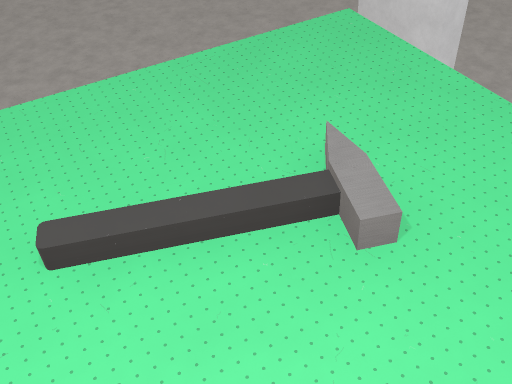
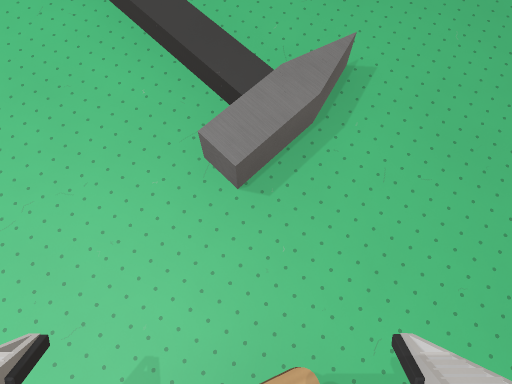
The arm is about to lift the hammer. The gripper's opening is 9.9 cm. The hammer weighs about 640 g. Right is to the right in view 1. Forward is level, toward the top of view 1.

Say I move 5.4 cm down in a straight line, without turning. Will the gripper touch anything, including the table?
No.
